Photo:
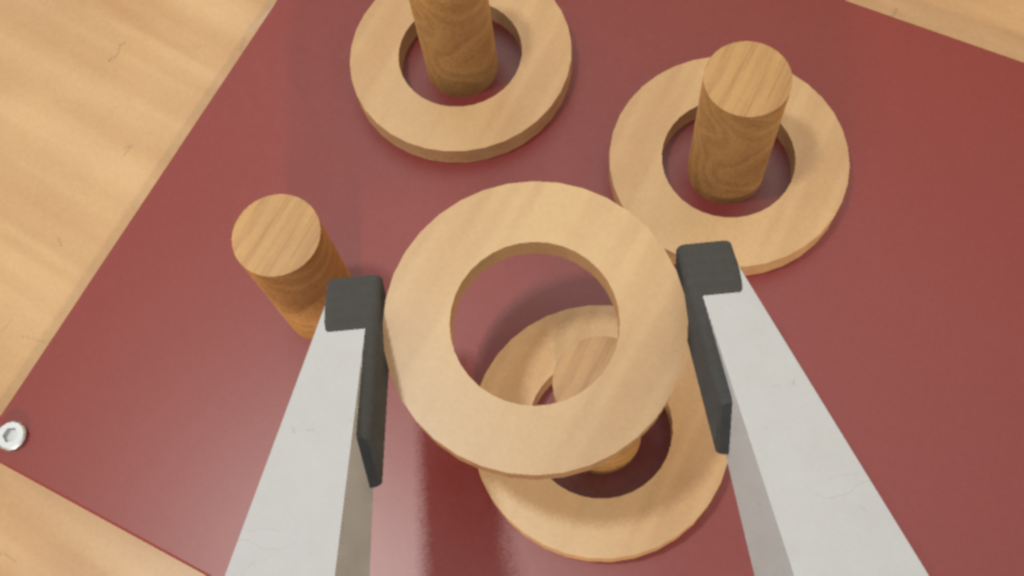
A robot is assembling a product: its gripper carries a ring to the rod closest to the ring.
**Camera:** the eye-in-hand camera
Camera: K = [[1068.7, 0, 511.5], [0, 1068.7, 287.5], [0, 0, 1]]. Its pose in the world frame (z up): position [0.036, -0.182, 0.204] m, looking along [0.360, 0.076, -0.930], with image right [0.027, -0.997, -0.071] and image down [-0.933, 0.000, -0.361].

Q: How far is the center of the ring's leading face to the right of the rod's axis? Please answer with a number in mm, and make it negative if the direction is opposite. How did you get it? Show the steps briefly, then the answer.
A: Leading end at (535, 331), rod at (601, 382)
Gap along the axis ≈ 1.6 mm
Pushed straight on, it lands at (535, 334)
Its miss has a component of 61.8 px to the left
Scale that way ≈ 6.28 px/mm
Offset = 61.8 / 6.28 = 9.8 mm
So: -9.8

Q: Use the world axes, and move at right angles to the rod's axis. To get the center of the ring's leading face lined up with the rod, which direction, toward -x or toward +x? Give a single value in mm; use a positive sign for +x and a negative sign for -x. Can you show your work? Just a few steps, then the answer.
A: Move to the right ≈ 9.8 mm, along [0.08, -1.00, 0.00]
Move further from the camera ≈ -8.7 mm, along [1.00, 0.08, 0.00]
x: 9.8 × 0.08 + -8.7 × 1.0 = -7.9 mm
So: -7.9

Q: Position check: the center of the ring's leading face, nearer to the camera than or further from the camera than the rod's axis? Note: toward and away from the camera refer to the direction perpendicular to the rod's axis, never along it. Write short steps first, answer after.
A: Leading end at (535, 331), rod at (601, 382)
Gap along the axis ≈ 1.6 mm
Pushed straight on, it lands at (535, 334)
Its miss has a component of 52.2 px further from the camera
Scale that way ≈ 6.0 px/mm
Offset = 52.2 / 6.0 = 8.7 mm
So: Further

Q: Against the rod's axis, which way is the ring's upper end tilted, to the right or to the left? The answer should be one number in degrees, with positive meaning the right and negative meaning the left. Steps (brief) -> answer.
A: Leading end at (535, 331)
10 mm back along its center line: (533, 313)
If it were straight, that would be at (531, 309)
The difference has a component of 1.7 px to the right
At about 6.62 px/mm, that's 1.7 / 6.62 = 0.3 mm
Its upper end leans asin(0.3 / 10) = 2° that way, so its leading end points to the left
So: 2

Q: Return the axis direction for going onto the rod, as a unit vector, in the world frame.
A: [0.00, 0.00, -1.00]

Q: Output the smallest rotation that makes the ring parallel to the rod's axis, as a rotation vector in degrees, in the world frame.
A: [-2, 3, 0]

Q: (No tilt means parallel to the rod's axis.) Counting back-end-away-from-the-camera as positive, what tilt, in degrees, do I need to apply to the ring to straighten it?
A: 3 degrees

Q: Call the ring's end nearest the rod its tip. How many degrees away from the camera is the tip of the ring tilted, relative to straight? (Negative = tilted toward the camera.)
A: 3°

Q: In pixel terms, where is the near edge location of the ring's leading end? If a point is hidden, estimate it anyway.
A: (544, 479)

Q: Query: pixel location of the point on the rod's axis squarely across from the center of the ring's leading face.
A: (601, 379)
